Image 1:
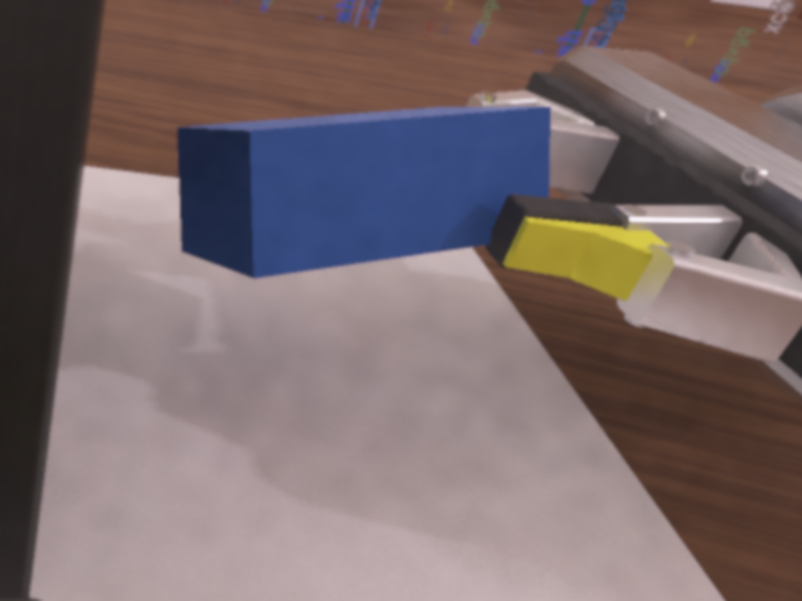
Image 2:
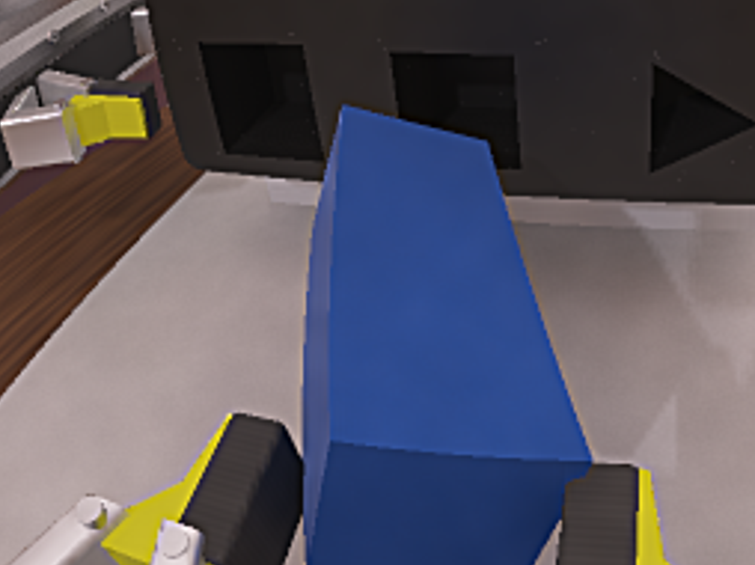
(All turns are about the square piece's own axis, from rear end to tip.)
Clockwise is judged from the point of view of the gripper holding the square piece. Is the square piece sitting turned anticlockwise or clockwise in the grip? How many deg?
23° clockwise
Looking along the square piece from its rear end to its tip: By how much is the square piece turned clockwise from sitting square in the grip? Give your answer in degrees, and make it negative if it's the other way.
+23
